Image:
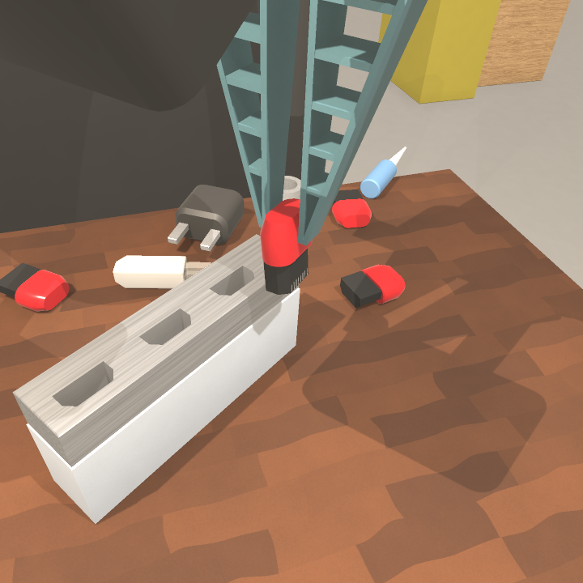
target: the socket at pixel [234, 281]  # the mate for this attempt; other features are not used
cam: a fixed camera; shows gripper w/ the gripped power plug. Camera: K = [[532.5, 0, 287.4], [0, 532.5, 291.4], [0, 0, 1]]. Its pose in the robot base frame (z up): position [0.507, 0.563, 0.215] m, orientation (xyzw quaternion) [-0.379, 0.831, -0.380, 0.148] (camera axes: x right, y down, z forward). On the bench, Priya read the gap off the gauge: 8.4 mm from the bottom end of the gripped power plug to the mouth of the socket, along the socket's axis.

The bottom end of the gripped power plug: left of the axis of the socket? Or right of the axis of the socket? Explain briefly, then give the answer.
Tip at (289, 280), socket at (234, 281)
Gap along the axis ≈ 8.4 mm
Pushed straight in, it lands at (288, 295)
Its miss has a component of 54.1 px right
Scale that way ≈ 2.32 px/mm
Offset = 54.1 / 2.32 = 23.3 mm
Answer: right
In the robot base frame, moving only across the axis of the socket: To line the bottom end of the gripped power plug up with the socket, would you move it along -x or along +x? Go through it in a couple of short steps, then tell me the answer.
Move right ≈ -23.3 mm, along [-0.65, -0.76, 0.00]
Move farther from the camera ≈ 8.6 mm, along [0.76, -0.65, 0.00]
x: -23.3 × -0.65 + 8.6 × 0.76 = 21.7 mm
Answer: +x
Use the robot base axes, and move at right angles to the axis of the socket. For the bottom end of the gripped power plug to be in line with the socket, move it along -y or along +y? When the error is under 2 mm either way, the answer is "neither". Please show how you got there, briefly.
Move right ≈ -23.3 mm, along [-0.65, -0.76, 0.00]
Move farther from the camera ≈ 8.6 mm, along [0.76, -0.65, 0.00]
y: -23.3 × -0.76 + 8.6 × -0.65 = 12.1 mm
Answer: +y
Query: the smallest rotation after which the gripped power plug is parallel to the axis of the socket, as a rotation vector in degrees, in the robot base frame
[1, -6, 0]
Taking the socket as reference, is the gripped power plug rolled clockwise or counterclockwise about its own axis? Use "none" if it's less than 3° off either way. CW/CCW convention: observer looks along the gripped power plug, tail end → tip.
counterclockwise
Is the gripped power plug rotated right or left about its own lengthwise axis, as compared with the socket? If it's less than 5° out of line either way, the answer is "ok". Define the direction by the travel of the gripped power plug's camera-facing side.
right
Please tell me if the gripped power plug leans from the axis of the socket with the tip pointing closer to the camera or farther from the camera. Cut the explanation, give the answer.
closer
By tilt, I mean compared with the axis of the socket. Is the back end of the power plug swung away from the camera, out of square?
Yes
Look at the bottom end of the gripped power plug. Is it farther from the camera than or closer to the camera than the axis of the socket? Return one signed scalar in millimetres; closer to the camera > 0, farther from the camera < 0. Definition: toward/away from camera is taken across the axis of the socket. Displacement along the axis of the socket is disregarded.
8.6
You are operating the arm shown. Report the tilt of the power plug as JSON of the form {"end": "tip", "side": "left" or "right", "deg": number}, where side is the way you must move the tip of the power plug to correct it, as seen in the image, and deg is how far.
{"end": "tip", "side": "left", "deg": 5}
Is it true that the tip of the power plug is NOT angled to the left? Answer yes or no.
yes
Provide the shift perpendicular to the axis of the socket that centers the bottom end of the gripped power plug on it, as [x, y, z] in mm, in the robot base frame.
[21.7, 12.2, 0.0]
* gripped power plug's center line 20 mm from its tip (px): (287, 240)
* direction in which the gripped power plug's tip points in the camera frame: [0.04, 0.79, 0.62]
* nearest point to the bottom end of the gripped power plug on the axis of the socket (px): (234, 266)
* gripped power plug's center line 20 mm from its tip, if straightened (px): (291, 242)
